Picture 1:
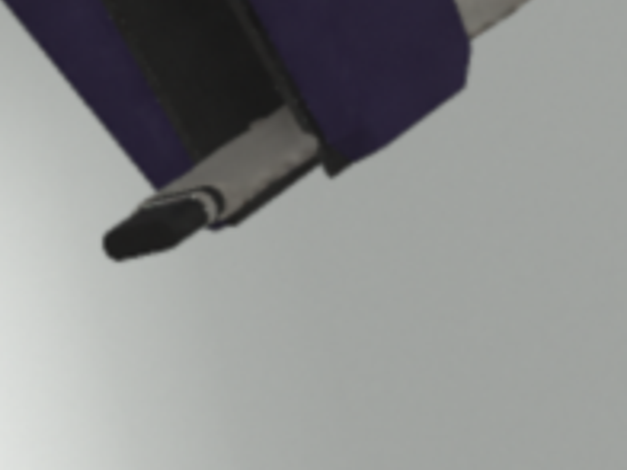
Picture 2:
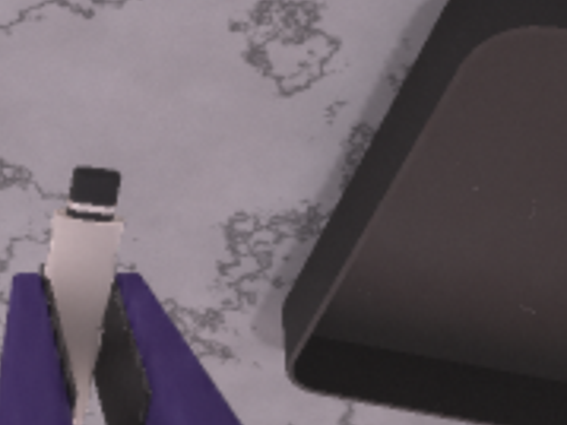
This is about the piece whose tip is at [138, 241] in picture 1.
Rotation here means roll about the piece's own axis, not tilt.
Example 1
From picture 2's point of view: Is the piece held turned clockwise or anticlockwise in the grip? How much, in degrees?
11° clockwise
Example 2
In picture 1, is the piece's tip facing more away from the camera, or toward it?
toward
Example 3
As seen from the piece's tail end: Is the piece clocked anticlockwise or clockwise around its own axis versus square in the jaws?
anticlockwise
